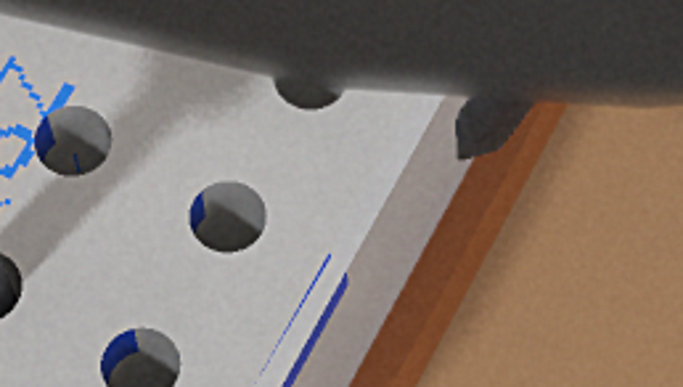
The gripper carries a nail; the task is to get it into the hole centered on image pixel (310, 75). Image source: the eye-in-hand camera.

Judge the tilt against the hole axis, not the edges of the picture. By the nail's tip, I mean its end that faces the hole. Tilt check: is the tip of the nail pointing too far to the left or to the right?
left
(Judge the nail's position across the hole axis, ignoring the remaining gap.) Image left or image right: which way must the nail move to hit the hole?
Image left
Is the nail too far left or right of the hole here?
right
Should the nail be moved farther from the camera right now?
Yes
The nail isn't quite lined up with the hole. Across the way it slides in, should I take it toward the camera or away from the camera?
away
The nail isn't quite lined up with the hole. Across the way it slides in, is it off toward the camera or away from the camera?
toward
